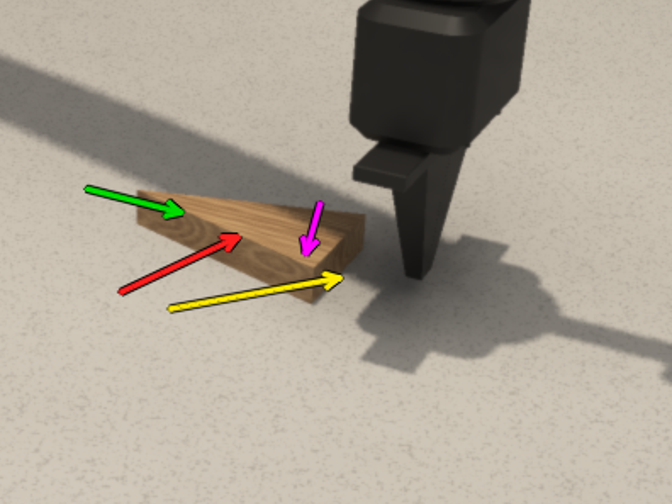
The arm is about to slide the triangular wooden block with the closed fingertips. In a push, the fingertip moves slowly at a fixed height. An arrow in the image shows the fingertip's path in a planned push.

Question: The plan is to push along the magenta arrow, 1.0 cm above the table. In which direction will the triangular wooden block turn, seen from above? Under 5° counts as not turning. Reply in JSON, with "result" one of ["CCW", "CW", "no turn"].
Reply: {"result": "CW"}

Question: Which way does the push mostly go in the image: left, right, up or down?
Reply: down
